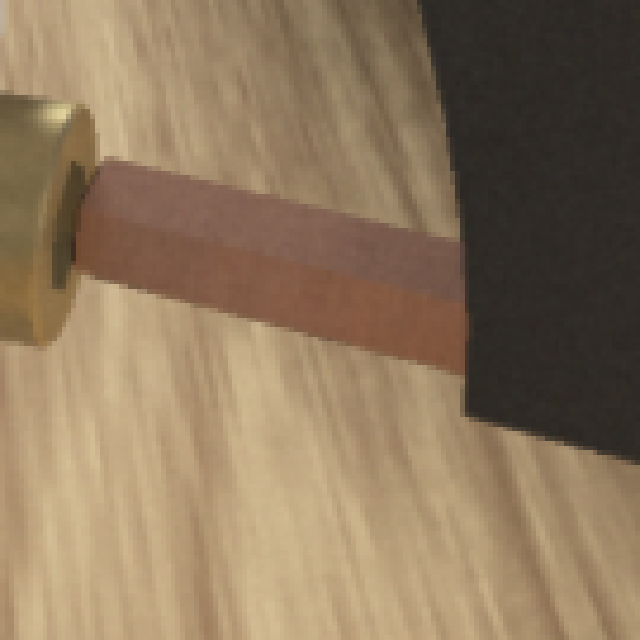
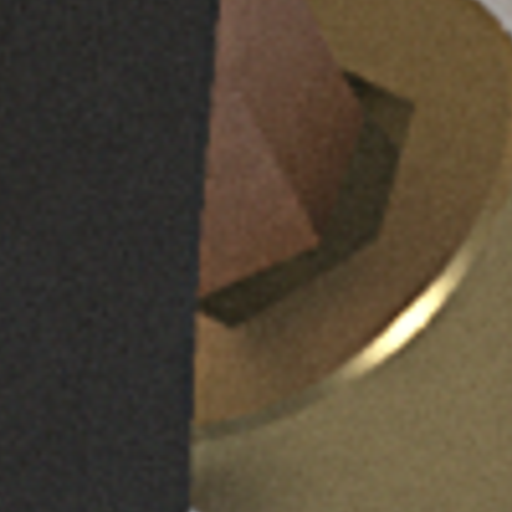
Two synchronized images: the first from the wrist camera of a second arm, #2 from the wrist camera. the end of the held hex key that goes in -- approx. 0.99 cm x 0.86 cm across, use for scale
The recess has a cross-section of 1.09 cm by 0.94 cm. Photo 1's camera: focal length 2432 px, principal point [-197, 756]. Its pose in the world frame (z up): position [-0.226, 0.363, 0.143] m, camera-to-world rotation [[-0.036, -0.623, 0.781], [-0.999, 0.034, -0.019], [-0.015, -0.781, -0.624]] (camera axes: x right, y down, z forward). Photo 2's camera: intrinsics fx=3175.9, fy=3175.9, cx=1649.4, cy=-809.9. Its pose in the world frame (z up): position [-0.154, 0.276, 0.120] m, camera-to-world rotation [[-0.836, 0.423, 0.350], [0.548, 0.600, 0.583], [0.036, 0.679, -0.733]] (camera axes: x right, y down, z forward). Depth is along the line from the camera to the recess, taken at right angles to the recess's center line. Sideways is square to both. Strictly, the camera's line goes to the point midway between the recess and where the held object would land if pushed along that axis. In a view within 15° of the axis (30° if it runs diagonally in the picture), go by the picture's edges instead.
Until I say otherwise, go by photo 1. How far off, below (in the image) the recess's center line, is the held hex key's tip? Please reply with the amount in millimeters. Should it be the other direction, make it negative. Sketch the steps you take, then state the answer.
Tip at [94, 217], recess at [68, 227]
Gap along the axis ≈ 1.8 mm
Pushed straight in, it lands at [71, 214]
Its miss has a component of 13.7 px toward the top of the picture
Scale that way ≈ 13.5 px/mm
Offset = 13.7 / 13.5 = 1.0 mm
Answer: -1.0

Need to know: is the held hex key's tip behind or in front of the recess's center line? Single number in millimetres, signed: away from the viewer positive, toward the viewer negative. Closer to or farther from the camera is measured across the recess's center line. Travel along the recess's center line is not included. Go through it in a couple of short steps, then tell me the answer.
Photo 1: tip at [94, 217], recess at [68, 227]
Photo 2: tip at [226, 186], recess at [275, 188]
Let g be the gap along the axis, d the offset away from photo 1's camera, and s the offset downward in photo 1
s ≈ -1.0 mm
In photo 1 it looks 1.8 mm out along the axis: 0.98 g + 0.2 d = 1.8
In photo 2 it looks 1.2 mm out along the axis: 0.7 g + 0.68 d + 0.19 s = 1.2
Solving: g = 1.8 mm, d = 0.2 mm
Answer: 0.2

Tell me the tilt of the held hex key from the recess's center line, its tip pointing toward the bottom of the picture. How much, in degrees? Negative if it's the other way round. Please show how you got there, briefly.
Tip at [94, 217]
20 mm back along its center line: [343, 279]
If it were straight, that would be at [359, 254]
The difference has a component of 27.6 px toward the bottom of the picture
At about 14.05 px/mm, that's 27.6 / 14.05 = 2.0 mm
Its back end leans asin(2.0 / 20) = 6° that way, so its tip points toward the top of the picture
Answer: -6

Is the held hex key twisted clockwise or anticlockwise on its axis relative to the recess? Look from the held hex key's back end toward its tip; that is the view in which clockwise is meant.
clockwise

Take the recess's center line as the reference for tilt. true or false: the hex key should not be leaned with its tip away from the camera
true

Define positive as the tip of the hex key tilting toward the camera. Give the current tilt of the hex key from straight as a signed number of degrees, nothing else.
-11
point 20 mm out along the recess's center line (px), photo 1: [331, 264]
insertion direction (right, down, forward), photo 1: [-0.94, -0.19, 0.27]
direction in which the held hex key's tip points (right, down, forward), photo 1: [-0.85, -0.32, 0.41]
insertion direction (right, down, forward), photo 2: [0.21, 0.71, 0.67]
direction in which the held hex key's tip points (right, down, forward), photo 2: [0.00, 0.74, 0.68]
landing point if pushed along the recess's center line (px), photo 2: [252, 211]
